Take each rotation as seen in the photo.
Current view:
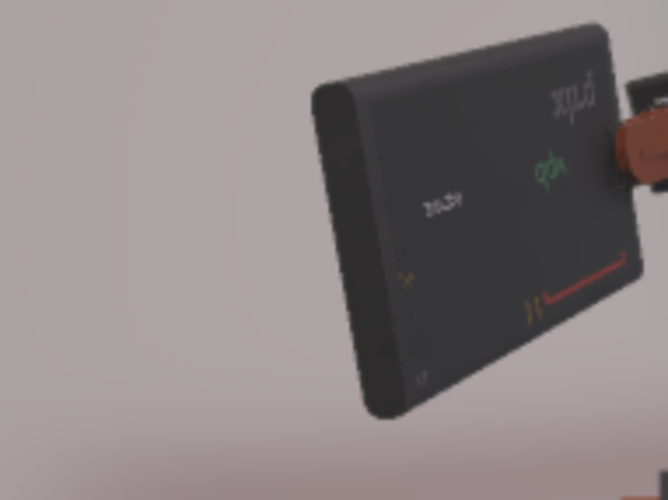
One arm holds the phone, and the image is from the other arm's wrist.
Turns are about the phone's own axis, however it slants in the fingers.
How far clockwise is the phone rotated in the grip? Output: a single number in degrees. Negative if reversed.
+7
